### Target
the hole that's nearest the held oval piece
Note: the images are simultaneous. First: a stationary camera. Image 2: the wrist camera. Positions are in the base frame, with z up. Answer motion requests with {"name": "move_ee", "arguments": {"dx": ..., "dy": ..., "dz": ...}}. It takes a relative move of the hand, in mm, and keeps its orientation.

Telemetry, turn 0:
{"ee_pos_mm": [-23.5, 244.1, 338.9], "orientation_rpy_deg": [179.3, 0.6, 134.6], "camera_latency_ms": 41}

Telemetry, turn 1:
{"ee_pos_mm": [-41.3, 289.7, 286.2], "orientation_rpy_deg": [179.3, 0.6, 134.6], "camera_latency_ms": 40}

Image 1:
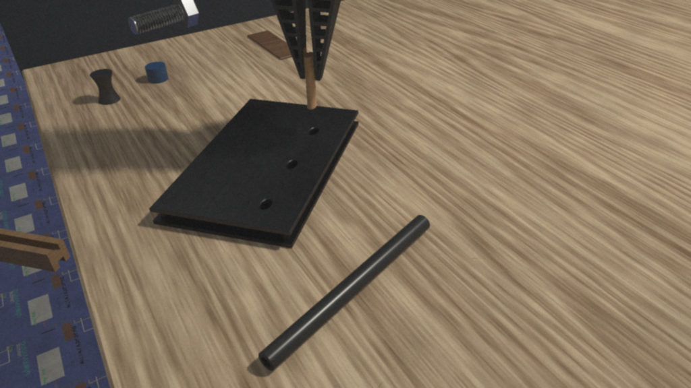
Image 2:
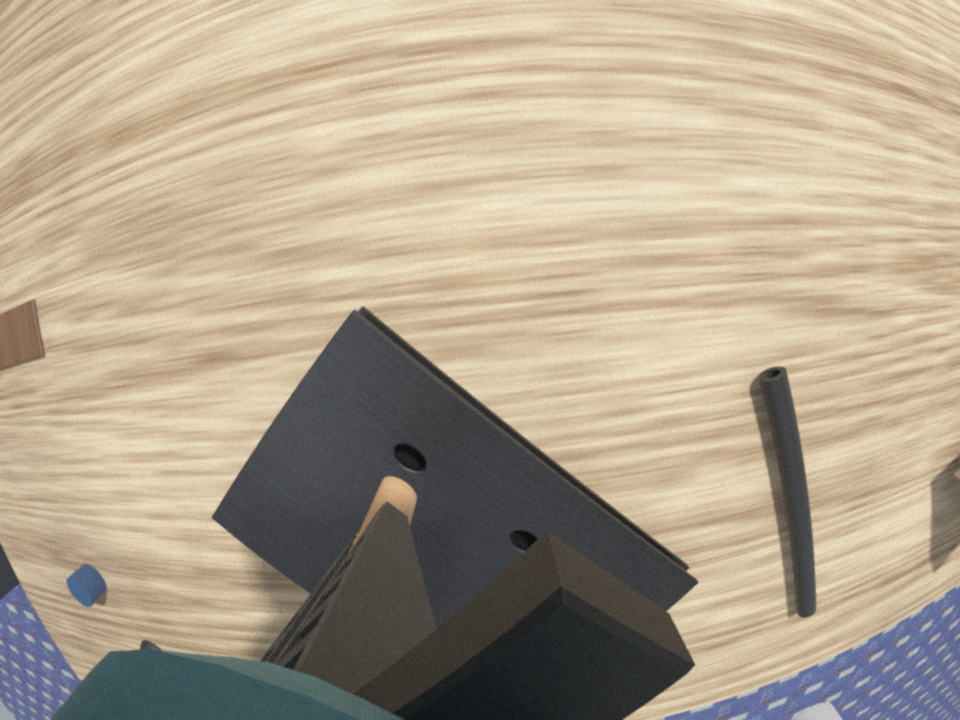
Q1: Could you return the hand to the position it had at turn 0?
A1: {"name": "move_ee", "arguments": {"dx": 17.8, "dy": -45.6, "dz": 52.7}}
